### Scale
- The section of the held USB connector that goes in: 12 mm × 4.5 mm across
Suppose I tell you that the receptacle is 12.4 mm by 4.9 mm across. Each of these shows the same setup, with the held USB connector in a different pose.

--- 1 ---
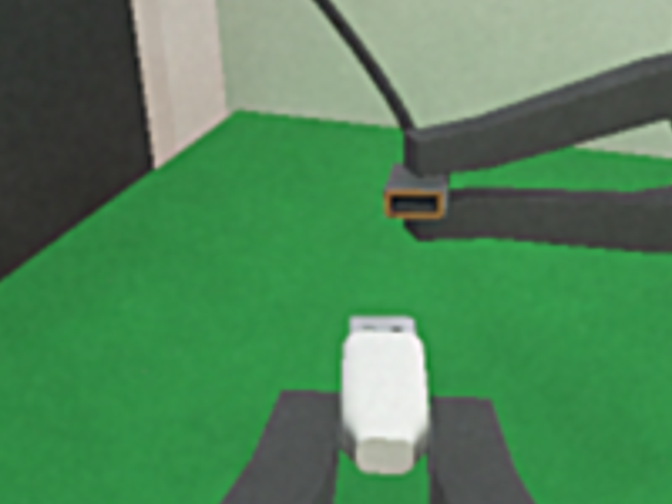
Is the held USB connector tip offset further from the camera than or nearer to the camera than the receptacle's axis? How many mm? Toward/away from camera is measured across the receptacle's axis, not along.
Further, 1.7 mm
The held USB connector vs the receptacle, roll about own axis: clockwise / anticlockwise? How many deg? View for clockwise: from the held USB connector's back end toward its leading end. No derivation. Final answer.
Clockwise, 2.8°
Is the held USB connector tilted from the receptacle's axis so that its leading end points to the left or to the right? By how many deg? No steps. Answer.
Left, 6.8°
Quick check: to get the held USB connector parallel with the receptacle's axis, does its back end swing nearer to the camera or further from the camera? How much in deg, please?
Further, 2.0°
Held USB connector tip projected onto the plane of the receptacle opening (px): [413, 210]
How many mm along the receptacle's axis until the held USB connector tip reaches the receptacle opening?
Hard to tell from this far: probably 57 to 85 mm. A closer look would settle it.

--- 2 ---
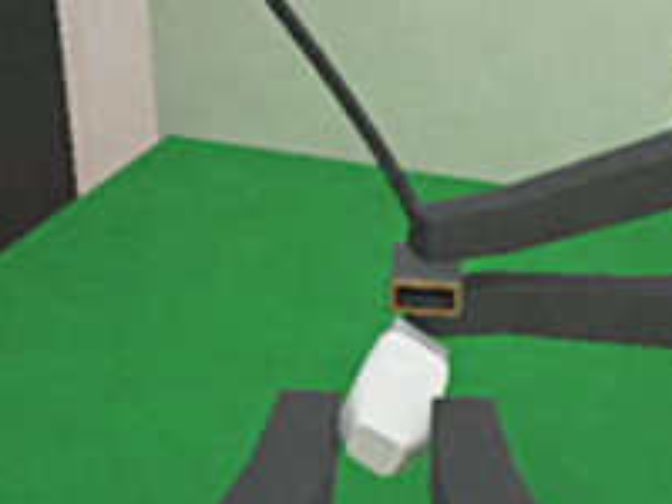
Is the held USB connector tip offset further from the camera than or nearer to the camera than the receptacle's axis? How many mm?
Further, 1.8 mm
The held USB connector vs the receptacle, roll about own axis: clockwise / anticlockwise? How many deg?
Clockwise, 29.3°
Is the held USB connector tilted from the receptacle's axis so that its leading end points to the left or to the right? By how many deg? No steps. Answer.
Right, 7.1°
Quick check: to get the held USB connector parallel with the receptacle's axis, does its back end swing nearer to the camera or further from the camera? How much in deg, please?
Further, 3.6°
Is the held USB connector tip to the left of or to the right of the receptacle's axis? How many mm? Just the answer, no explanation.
Left, 1.1 mm
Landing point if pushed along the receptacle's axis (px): [419, 305]
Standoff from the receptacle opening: 17.9 mm
